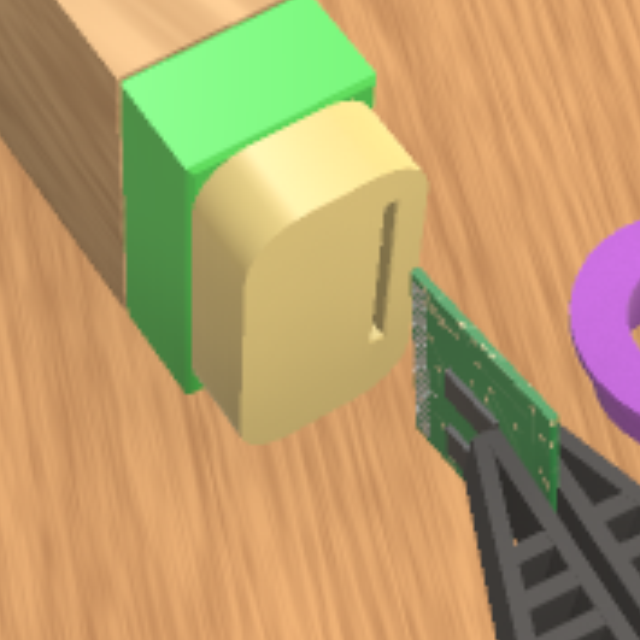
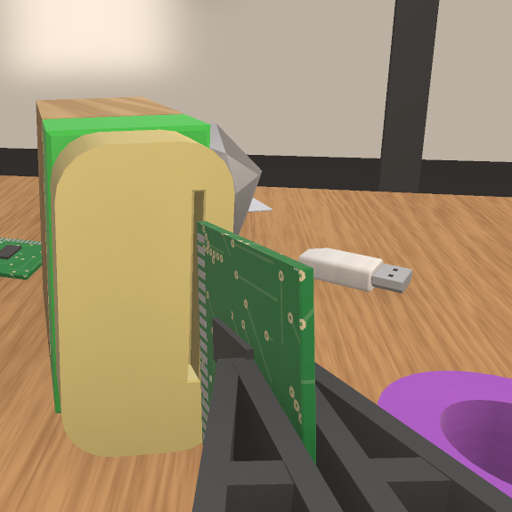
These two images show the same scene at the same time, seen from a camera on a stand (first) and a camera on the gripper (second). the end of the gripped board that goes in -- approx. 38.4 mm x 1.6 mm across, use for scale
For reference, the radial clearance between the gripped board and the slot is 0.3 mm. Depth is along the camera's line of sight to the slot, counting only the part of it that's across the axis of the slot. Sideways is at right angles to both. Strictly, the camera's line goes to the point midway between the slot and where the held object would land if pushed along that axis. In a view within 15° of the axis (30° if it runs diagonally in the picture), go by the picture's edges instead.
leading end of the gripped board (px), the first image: [416, 348]
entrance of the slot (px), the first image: [384, 274]
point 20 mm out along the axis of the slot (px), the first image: [456, 365]
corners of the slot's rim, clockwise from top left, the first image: [385, 207], [397, 200], [382, 336], [371, 342]
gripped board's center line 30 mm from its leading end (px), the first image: [532, 475]
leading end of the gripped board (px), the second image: [203, 333]
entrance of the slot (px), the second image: [196, 290]
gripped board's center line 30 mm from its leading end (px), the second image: [286, 421]
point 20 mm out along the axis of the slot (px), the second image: [234, 343]
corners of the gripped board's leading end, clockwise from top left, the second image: [196, 221], [205, 221], [211, 443], [202, 443]
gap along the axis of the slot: 13 mm
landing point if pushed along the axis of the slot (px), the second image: [181, 299]
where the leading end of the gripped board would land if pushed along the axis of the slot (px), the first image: [369, 287]
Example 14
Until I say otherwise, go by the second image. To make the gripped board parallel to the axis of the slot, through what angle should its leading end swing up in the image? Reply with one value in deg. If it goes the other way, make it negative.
9
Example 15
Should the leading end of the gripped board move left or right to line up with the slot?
right
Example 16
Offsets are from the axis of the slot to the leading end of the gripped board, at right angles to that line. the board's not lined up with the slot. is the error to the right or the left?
to the left
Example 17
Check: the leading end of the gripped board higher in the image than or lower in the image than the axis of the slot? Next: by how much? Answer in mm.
lower, 2 mm
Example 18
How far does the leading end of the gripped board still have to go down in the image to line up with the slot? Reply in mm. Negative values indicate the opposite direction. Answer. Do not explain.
-2
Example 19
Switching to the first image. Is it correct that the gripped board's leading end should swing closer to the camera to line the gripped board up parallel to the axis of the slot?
yes
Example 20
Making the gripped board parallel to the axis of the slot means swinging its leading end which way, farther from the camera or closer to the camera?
closer
